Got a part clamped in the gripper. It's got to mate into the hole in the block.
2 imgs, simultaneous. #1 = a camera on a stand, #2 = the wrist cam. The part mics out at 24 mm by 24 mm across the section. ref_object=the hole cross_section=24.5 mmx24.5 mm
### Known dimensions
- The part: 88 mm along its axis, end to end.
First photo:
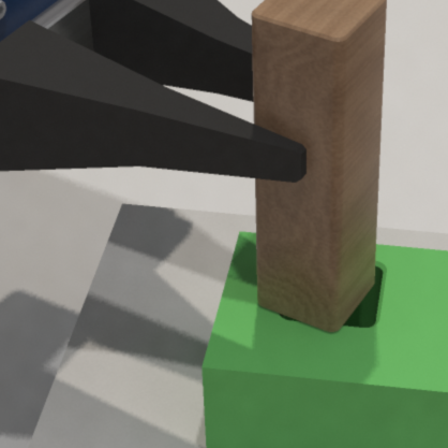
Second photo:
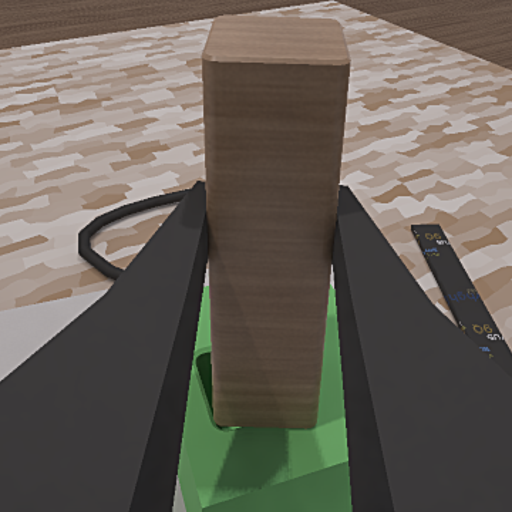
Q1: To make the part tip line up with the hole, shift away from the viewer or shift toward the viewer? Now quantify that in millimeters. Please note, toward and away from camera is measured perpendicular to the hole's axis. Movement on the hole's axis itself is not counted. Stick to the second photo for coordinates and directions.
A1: Away, 3.2 mm
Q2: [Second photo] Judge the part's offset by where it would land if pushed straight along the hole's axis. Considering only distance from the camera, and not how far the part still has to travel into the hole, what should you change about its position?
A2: Move it farther from the camera
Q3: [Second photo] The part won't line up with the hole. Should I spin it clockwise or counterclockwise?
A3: Spin it 21° counterclockwise.
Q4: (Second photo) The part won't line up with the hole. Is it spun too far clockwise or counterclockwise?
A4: It's spun 21° too far clockwise.
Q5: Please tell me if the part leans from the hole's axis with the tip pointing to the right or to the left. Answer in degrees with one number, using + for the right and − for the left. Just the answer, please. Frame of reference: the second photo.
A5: 0
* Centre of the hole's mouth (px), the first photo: (333, 289)
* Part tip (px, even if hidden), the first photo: (316, 293)
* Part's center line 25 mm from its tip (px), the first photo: (317, 219)
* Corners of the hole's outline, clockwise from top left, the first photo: (294, 255), (384, 263), (374, 326), (280, 316)
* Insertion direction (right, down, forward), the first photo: [-0.02, 0.79, 0.61]
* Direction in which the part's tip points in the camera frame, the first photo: [-0.02, 0.79, 0.61]
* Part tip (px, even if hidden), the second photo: (266, 386)
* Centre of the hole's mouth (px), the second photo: (252, 376)
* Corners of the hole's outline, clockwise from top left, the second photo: (192, 353), (281, 331), (317, 402), (218, 430)
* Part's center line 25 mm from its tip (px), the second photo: (268, 309)
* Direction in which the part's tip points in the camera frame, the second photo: [-0.03, 0.87, 0.50]
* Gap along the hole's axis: 0.1 mm
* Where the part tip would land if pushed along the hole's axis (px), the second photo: (266, 387)
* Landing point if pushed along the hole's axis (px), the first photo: (316, 293)
